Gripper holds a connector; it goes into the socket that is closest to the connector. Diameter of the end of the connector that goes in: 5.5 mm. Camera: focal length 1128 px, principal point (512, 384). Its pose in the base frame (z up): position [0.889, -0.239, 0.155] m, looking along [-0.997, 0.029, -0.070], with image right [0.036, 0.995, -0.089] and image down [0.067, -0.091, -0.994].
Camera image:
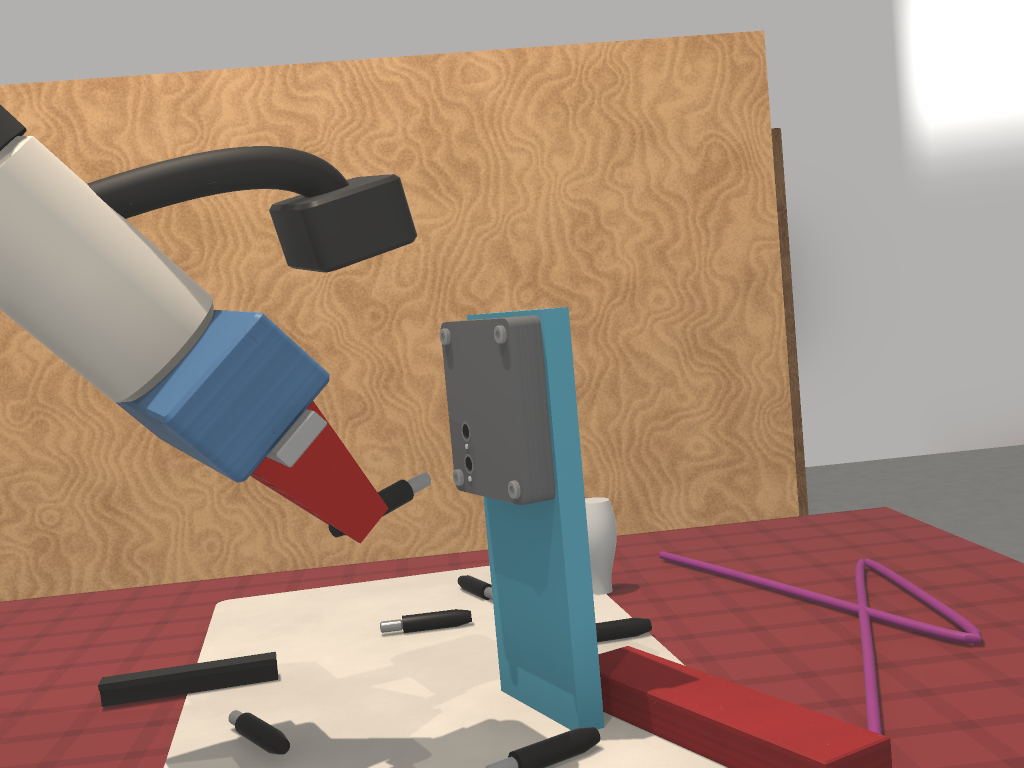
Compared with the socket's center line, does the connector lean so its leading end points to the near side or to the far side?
far side
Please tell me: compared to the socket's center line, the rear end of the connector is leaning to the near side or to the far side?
near side
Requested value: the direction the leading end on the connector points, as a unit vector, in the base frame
[-0.65, 0.72, 0.24]
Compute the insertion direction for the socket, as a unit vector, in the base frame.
[-0.44, 0.90, 0.00]
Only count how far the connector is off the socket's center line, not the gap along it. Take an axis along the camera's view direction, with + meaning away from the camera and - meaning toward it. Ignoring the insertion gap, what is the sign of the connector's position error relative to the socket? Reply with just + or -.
-
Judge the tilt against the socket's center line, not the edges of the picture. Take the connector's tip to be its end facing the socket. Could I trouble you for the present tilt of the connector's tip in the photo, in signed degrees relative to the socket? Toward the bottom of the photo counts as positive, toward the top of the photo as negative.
-16.2°
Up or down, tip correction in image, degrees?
Down 16.2°
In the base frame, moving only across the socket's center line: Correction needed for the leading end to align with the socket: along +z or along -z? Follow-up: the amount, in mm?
+z, 2.3 mm
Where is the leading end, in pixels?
(427, 478)
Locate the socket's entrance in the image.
(468, 464)
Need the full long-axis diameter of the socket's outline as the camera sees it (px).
15 px
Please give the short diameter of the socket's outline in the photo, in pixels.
6 px
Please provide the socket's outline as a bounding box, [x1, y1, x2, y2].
[465, 456, 472, 471]
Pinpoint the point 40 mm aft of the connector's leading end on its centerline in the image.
(344, 524)
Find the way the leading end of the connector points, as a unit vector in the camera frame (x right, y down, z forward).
[0.67, -0.35, 0.65]
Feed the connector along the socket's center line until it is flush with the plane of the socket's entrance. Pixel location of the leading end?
(472, 470)
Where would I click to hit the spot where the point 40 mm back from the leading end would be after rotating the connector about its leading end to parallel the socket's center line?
(324, 494)
